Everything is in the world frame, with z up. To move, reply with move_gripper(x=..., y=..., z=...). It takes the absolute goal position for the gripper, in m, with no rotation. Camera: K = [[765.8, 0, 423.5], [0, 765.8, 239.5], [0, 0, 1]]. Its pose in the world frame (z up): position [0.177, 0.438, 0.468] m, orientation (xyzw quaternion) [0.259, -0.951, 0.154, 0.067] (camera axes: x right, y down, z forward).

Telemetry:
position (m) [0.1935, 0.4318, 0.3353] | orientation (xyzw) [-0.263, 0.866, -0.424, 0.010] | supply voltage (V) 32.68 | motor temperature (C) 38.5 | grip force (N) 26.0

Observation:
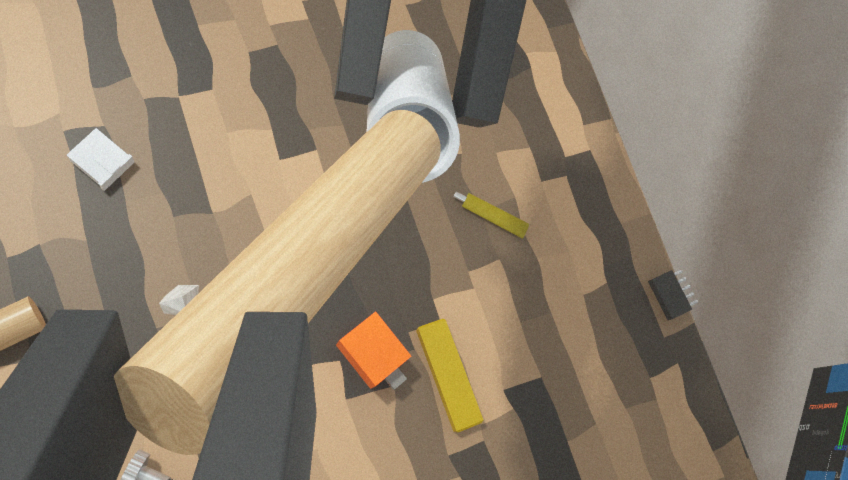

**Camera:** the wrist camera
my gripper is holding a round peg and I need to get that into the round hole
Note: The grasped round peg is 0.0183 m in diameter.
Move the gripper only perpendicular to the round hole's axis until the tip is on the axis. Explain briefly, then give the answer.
Now at [0.1935, 0.4318, 0.3353]
Move by [-0.0024, 0.0002, -0.0011]
x: 0.1935 - 0.0024 = 0.1911
y: 0.4318 + 0.0002 = 0.4320
z: 0.3353 - 0.0011 = 0.3342
So: move_gripper(x=0.1911, y=0.4320, z=0.3342)
